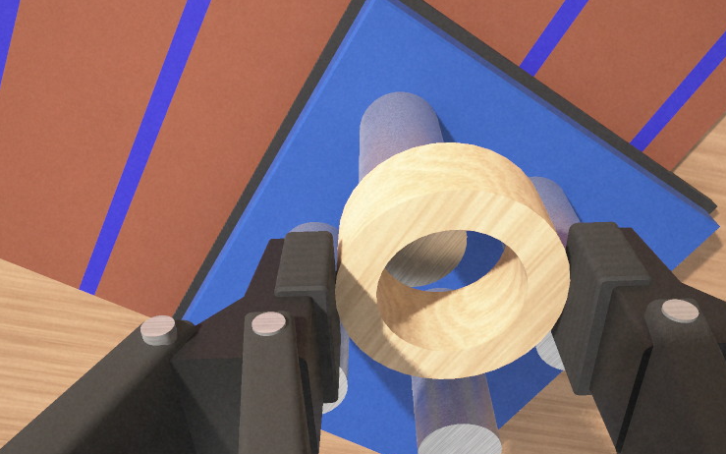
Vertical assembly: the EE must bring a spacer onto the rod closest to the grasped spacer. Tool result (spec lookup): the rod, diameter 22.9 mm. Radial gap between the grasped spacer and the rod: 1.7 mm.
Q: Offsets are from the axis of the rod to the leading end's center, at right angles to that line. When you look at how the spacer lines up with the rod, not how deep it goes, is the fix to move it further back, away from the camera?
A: Yes
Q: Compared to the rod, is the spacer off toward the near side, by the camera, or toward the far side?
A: Toward the near side, 4 mm.
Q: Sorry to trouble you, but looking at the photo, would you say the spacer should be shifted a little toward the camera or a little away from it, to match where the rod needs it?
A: away
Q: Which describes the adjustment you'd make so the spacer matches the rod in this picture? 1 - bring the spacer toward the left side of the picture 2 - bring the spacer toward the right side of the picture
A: 1
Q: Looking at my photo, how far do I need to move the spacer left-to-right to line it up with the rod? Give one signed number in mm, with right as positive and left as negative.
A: -6 mm
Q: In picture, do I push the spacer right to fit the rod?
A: No
